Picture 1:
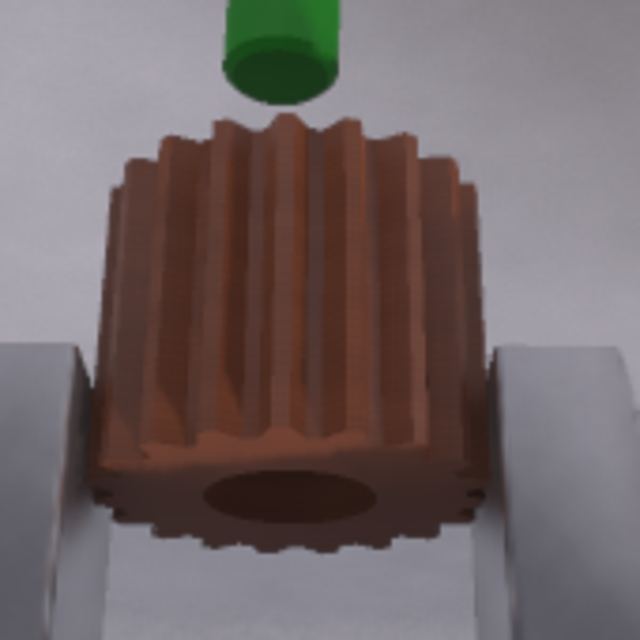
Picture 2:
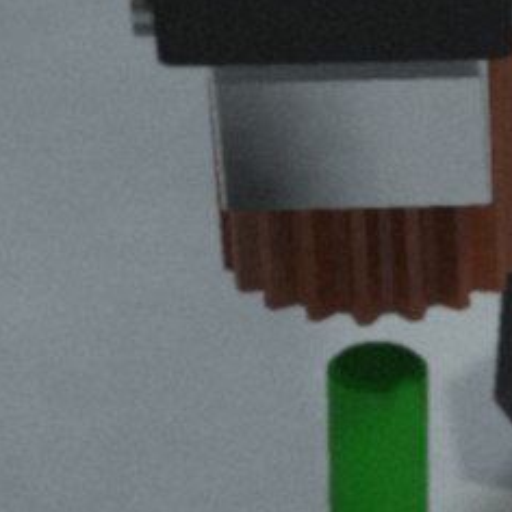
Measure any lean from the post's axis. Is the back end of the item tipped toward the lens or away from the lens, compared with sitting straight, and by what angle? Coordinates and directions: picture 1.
Away from the lens, 2°

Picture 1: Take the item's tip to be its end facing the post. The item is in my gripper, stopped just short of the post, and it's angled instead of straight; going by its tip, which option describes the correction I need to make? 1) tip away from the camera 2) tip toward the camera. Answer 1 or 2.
1

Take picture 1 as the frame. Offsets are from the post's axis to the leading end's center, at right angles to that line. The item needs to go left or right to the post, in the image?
Left

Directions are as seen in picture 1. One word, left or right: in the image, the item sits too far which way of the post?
right

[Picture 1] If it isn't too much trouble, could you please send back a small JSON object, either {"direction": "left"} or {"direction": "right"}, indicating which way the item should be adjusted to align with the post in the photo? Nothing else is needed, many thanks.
{"direction": "left"}
